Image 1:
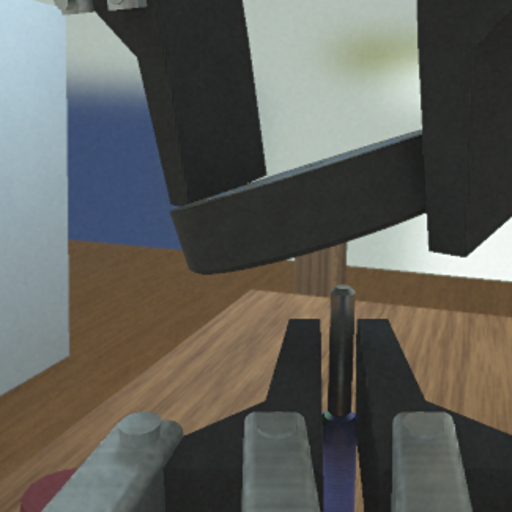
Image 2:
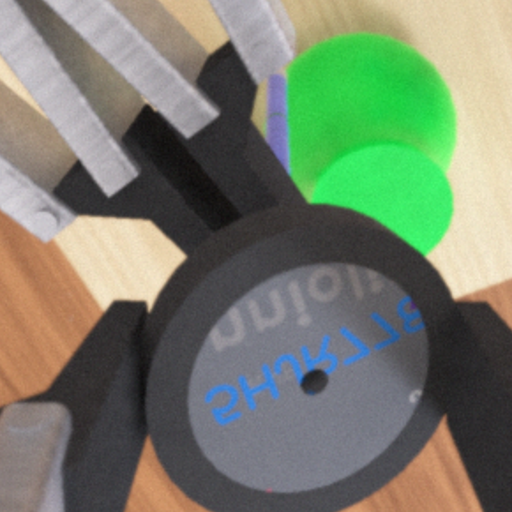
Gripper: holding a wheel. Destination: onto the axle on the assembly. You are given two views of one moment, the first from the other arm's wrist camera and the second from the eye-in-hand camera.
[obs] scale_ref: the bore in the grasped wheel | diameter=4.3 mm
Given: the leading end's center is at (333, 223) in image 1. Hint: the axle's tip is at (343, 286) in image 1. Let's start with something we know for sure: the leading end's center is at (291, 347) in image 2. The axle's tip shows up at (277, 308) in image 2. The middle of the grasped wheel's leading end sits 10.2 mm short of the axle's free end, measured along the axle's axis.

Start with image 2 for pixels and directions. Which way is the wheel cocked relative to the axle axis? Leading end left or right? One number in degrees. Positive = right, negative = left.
-18

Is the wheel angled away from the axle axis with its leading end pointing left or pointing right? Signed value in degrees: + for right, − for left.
-18

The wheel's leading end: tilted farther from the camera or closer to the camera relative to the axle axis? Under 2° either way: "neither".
Farther

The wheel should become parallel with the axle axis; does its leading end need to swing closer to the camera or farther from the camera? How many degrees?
8° closer

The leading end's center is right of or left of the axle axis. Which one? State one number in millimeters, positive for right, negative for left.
2.2
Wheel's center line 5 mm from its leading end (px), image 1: (324, 193)
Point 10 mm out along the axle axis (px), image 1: (345, 226)
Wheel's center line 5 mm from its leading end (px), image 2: (302, 364)
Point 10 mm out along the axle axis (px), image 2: (277, 347)
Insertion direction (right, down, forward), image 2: [0.00, -0.41, 0.91]
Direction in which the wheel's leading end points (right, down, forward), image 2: [-0.30, -0.26, 0.92]
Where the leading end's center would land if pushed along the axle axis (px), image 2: (290, 308)
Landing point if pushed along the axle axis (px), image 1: (332, 284)

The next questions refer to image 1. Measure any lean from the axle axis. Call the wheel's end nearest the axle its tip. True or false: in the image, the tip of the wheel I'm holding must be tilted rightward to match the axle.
False

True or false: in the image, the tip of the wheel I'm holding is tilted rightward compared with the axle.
True

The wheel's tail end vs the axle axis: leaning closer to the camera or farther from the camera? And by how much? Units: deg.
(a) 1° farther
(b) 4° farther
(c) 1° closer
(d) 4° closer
b

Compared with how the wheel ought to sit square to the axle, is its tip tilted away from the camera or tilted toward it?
Toward it

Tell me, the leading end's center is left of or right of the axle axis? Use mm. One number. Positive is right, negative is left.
-1.8

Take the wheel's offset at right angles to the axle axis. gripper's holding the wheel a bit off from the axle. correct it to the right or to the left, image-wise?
to the right
